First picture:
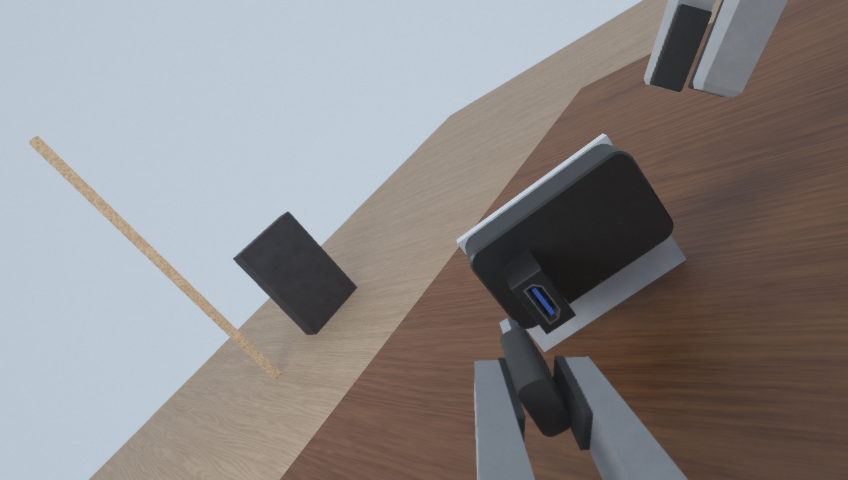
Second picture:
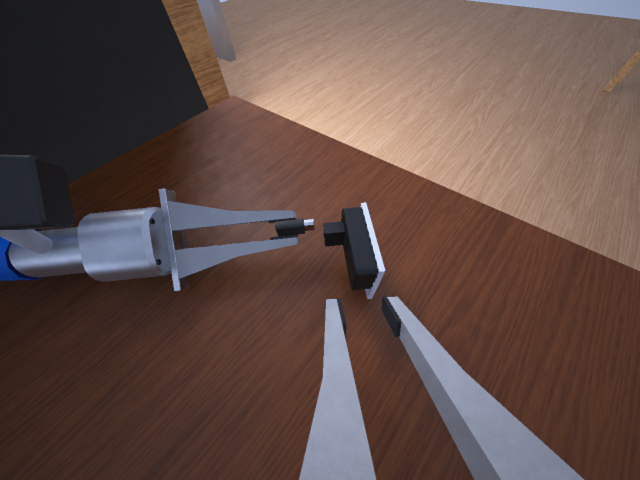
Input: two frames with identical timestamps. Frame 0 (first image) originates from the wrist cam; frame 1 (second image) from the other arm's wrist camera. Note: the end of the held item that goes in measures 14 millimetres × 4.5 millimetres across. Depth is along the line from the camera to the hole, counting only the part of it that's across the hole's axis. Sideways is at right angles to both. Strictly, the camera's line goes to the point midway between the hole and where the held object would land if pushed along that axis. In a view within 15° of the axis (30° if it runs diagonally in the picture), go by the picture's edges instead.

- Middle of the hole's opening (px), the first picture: (544, 302)
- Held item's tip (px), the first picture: (516, 336)
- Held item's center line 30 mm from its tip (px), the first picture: (540, 397)
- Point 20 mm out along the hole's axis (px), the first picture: (562, 335)
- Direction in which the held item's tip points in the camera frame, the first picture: [-0.03, -0.33, 0.94]
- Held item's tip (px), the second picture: (314, 225)
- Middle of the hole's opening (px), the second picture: (324, 235)
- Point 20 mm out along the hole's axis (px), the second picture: (301, 237)
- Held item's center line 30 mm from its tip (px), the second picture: (281, 228)
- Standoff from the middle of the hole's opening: 8 mm
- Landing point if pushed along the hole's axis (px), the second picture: (322, 224)
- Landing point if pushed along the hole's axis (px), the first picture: (511, 323)
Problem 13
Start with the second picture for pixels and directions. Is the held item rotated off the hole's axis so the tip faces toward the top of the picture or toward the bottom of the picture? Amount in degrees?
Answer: 0°
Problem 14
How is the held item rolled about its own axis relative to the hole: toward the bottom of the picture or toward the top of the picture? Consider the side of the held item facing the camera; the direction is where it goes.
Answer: Down
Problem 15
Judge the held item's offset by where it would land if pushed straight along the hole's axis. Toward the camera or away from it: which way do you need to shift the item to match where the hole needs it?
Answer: Toward
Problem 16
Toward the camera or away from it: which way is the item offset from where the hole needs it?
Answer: Away
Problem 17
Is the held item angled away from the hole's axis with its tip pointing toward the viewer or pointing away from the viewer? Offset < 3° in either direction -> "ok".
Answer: ok
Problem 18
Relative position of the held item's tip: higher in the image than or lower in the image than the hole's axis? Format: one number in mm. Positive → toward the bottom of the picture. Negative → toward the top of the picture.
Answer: -10
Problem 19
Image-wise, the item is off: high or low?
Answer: High
